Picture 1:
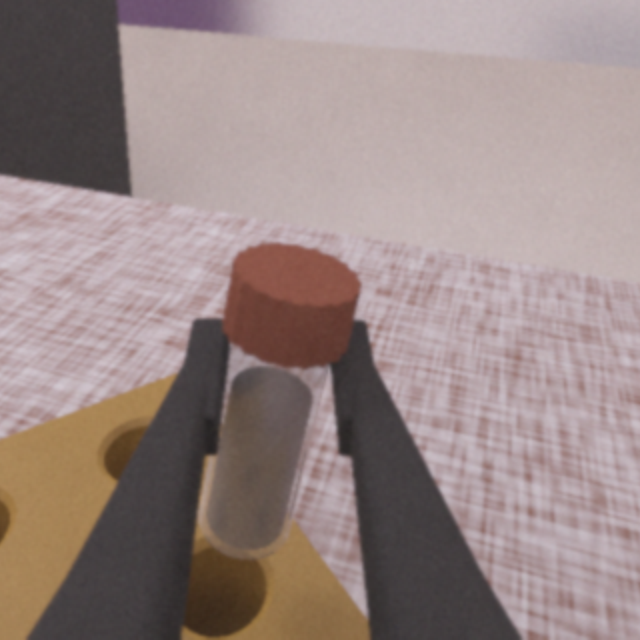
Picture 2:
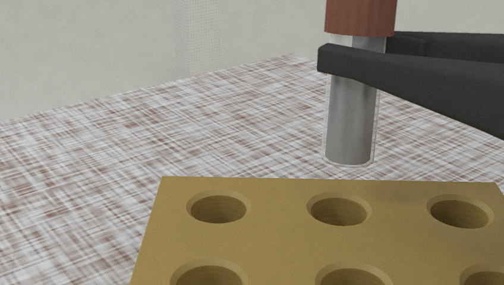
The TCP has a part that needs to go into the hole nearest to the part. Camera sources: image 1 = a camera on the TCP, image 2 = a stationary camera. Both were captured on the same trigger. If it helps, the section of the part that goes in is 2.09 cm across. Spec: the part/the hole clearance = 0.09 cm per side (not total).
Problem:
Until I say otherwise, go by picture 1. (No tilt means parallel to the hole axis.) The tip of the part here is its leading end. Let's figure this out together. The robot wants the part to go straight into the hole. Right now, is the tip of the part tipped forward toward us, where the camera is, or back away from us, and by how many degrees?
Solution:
Forward toward us, 3 degrees.
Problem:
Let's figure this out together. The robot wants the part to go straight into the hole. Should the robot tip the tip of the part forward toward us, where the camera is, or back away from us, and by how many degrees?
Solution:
Back away from us, 3 degrees.
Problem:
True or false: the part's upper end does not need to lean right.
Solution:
true
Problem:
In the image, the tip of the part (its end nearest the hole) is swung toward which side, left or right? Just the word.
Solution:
left
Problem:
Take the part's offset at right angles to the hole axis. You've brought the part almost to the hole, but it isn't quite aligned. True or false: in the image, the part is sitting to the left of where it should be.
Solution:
False
